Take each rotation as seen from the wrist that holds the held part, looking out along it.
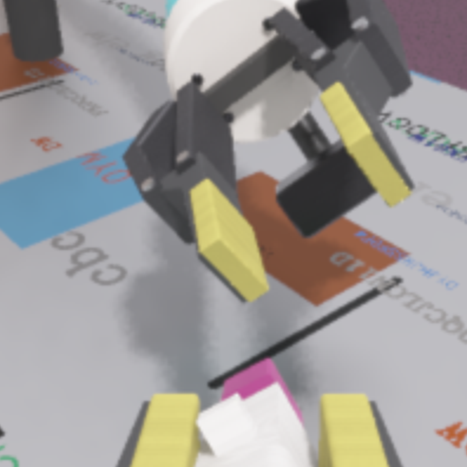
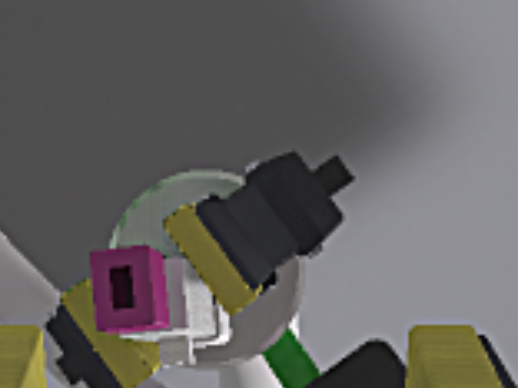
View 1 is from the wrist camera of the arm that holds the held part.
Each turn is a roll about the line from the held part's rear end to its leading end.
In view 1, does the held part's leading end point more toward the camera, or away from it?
away
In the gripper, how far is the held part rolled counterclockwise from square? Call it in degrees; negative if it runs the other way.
29
